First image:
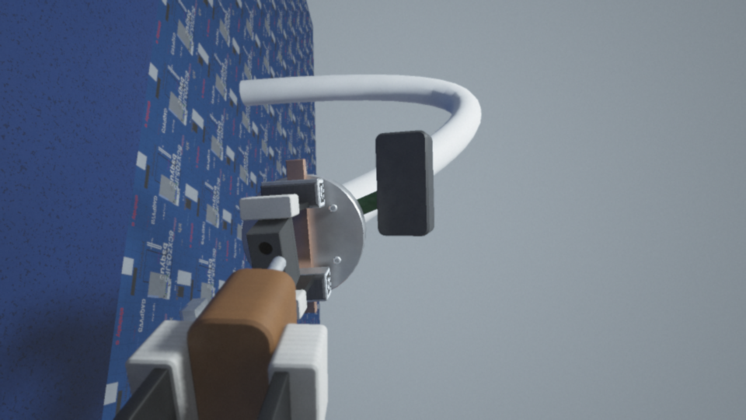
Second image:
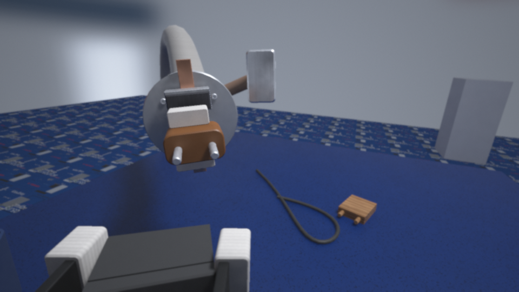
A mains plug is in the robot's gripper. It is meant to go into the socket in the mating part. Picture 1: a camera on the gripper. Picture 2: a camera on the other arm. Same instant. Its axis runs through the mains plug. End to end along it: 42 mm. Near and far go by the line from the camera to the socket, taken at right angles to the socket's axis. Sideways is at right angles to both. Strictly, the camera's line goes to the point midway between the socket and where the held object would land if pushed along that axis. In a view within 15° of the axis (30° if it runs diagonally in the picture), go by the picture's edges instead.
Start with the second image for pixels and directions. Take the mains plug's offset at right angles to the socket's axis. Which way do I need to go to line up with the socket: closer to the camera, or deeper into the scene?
Deeper into the scene.

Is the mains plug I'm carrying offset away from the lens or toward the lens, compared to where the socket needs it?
It's offset toward the lens.

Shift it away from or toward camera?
Away

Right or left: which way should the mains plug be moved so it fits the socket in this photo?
left
